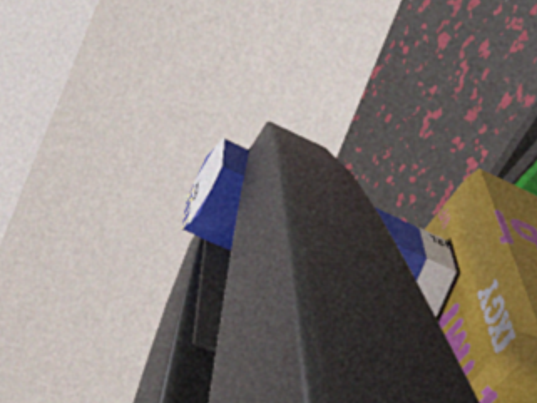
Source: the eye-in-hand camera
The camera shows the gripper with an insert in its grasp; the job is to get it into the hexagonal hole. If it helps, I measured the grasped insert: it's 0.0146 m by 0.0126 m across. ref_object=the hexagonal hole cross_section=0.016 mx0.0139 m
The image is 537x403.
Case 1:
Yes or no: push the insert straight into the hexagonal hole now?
Yes. It's lined up and straight, so slide it straight in.
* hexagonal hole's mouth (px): (429, 286)
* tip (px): (428, 283)
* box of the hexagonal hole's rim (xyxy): [402, 240, 458, 332]
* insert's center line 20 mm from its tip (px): (317, 234)
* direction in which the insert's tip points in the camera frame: [0.88, 0.42, 0.24]
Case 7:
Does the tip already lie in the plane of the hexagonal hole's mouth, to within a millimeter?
yes
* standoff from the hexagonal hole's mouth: 0 mm
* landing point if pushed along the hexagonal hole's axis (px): (429, 283)
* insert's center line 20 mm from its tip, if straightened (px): (317, 234)
